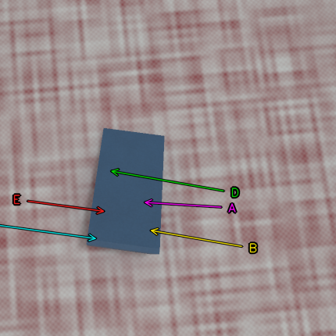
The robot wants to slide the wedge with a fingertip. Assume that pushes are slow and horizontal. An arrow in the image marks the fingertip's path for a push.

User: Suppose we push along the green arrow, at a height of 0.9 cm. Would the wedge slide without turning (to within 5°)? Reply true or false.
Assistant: false

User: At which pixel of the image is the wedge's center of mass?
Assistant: [125, 203]

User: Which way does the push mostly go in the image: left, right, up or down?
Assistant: left

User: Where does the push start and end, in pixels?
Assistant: From [223, 190] to [111, 171]
